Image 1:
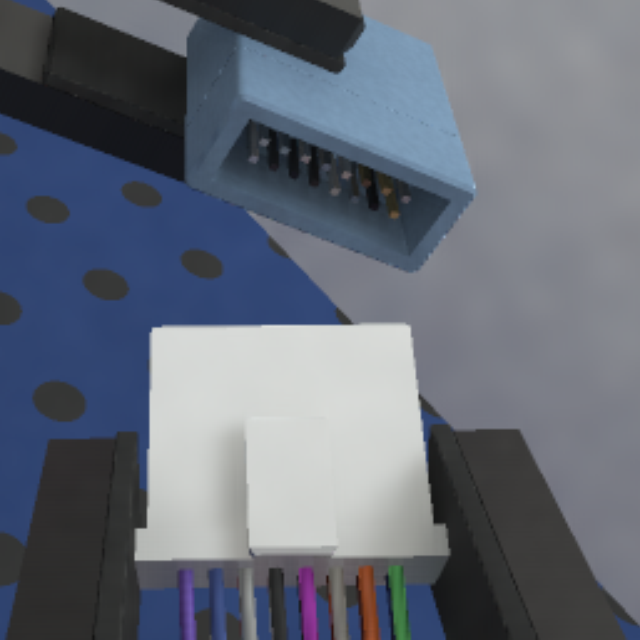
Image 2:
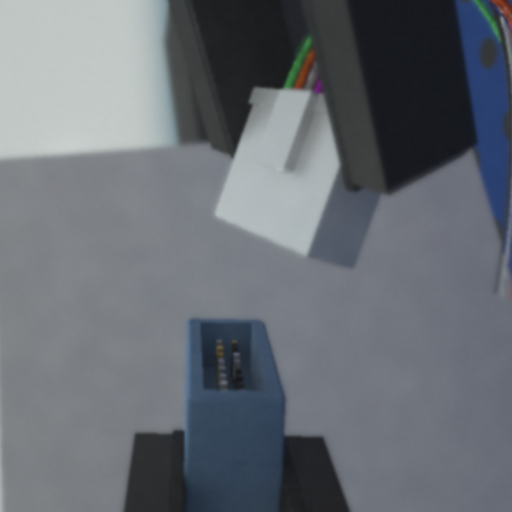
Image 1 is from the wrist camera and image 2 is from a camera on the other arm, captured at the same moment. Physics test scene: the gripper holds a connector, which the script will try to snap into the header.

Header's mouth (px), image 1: (332, 190)
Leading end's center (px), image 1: (278, 342)
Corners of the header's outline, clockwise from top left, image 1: (249, 118), (451, 200), (408, 256), (211, 180)
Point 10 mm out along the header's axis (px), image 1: (344, 270)
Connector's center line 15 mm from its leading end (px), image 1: (288, 549)
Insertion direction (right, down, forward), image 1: [-0.02, -0.51, 0.86]
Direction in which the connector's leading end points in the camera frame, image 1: [-0.02, -0.78, 0.62]
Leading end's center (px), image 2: (277, 241)
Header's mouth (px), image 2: (230, 352)
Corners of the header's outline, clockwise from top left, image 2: (200, 322), (252, 323), (268, 391), (203, 389)
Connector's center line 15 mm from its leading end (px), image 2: (322, 115)
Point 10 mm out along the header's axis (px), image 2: (233, 274)
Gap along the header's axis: 0.0152 m
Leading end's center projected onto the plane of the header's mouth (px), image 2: (271, 366)
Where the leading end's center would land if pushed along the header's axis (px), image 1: (268, 213)

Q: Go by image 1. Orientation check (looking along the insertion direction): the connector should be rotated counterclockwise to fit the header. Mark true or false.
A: False

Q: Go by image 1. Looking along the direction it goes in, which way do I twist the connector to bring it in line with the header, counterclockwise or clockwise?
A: Twist it 27° clockwise.

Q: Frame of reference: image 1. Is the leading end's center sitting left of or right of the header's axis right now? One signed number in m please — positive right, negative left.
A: -0.0056

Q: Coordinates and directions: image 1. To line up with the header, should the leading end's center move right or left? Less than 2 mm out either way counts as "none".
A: Right

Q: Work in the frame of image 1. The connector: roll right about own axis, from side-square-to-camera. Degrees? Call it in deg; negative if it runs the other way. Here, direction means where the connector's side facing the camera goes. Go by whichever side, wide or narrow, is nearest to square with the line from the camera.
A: 4

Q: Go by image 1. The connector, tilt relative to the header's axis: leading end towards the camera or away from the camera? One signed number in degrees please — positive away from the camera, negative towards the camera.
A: -21

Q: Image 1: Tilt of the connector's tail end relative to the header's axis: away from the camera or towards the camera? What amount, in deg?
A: Away, 21°

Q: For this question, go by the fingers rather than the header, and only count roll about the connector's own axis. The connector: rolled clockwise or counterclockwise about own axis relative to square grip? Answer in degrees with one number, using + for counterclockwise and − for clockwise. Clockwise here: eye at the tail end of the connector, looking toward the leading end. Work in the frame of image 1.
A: 0

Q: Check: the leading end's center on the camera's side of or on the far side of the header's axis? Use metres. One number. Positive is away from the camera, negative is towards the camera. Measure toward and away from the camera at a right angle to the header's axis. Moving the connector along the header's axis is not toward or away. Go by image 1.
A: 0.0018

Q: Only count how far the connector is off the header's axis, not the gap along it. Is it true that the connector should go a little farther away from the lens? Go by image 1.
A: No
